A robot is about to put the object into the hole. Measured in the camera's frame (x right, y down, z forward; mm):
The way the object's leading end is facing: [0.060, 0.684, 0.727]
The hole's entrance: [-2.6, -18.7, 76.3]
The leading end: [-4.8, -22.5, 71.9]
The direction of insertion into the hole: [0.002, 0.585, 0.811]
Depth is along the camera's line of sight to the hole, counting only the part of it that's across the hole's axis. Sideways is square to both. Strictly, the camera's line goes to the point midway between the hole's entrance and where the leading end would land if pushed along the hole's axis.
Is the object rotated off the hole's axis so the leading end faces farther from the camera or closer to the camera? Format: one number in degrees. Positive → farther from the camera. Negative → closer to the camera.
-7.6

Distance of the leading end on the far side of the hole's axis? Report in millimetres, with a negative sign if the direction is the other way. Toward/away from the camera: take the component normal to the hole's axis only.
+0.6

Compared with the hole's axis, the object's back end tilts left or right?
Left

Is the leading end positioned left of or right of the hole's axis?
Left
